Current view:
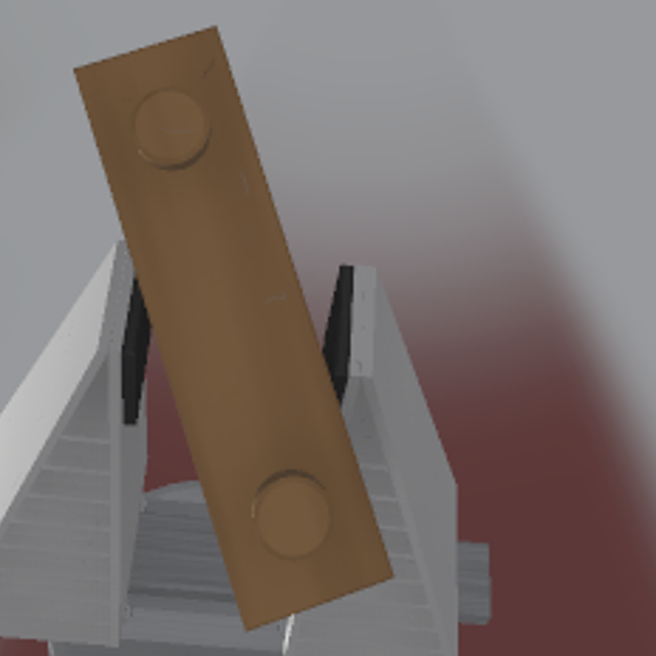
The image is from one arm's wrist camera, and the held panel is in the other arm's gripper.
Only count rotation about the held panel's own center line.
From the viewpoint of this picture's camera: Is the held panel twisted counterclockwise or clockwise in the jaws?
Counterclockwise

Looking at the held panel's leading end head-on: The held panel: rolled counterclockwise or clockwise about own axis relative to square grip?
Counterclockwise

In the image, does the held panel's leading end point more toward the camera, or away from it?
Toward
